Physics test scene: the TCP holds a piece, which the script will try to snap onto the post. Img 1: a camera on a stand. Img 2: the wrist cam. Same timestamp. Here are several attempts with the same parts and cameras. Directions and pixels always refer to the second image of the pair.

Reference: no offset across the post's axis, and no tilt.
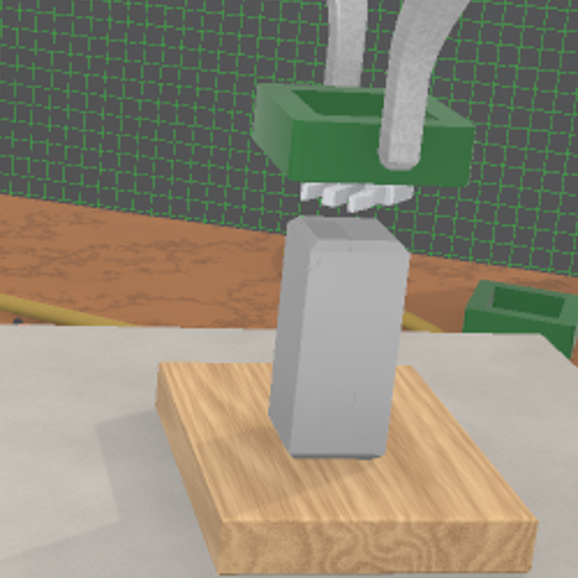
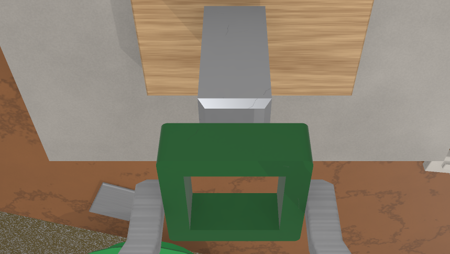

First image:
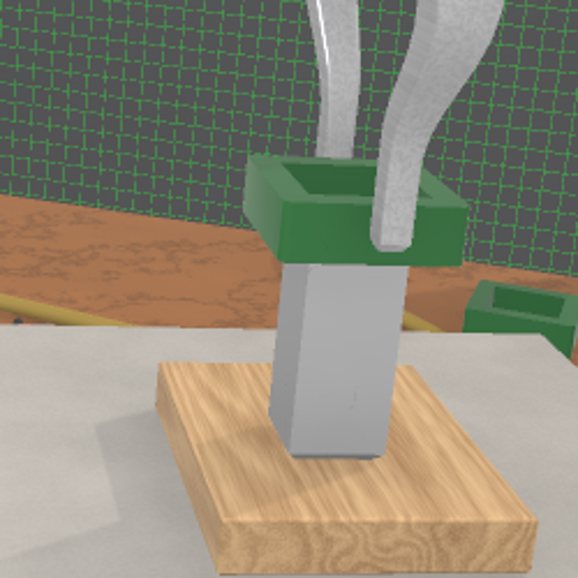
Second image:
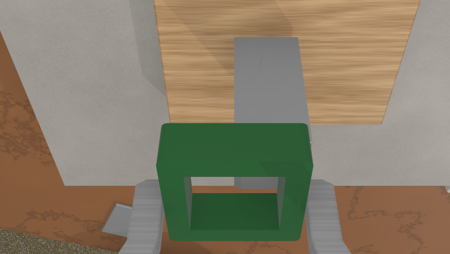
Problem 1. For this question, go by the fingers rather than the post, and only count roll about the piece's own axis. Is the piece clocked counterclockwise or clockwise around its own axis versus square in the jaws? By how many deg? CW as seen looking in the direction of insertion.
0°

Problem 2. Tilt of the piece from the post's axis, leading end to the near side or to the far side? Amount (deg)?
0°

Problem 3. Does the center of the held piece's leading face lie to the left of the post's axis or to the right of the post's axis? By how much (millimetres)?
Left, 10.1 mm
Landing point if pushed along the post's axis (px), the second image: (234, 164)
